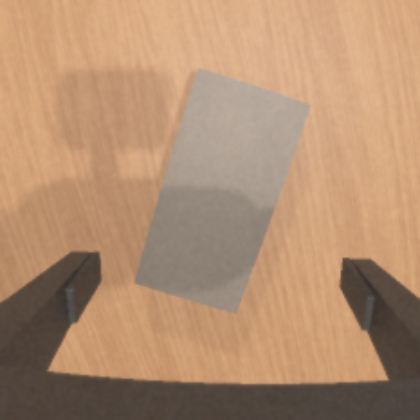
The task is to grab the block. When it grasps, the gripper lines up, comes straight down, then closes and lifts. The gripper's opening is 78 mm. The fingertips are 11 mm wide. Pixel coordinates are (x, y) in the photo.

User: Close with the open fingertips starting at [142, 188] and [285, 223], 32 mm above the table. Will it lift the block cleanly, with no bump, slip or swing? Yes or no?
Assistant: Yes
